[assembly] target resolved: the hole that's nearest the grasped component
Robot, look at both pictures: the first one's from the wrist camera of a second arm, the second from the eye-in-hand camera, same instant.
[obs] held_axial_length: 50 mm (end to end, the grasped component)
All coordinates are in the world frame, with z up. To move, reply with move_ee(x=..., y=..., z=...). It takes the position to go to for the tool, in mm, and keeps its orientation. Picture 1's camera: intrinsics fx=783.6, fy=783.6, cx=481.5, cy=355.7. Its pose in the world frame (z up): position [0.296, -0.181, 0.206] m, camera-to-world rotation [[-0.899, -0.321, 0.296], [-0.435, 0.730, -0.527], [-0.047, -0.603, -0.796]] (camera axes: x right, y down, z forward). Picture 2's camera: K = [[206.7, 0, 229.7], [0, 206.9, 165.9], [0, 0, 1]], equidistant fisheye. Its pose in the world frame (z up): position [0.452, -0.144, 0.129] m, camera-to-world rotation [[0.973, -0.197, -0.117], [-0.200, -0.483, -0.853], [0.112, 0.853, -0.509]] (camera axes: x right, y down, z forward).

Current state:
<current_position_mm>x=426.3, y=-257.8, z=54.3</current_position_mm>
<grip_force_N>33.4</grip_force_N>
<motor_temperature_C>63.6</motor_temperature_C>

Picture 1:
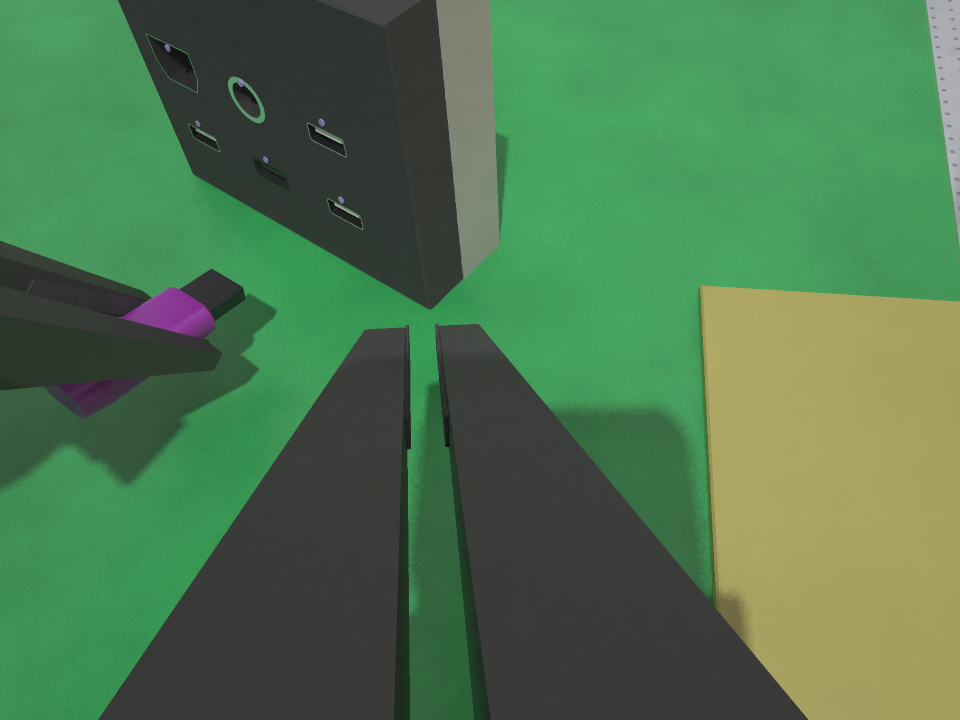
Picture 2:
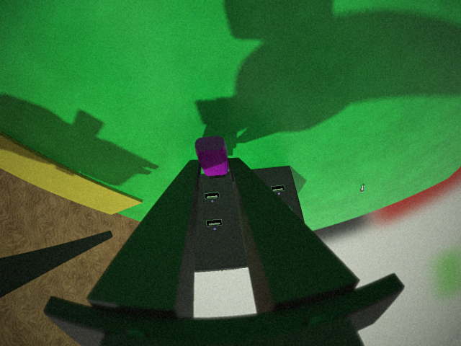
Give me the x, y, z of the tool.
x=426.3, y=-257.8, z=54.3

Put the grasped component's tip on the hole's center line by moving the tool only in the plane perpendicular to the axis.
move_ee(x=419.4, y=-256.4, z=54.2)

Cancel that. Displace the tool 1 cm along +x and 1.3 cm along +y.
move_ee(x=436.3, y=-244.8, z=54.3)

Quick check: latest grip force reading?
33.4 N
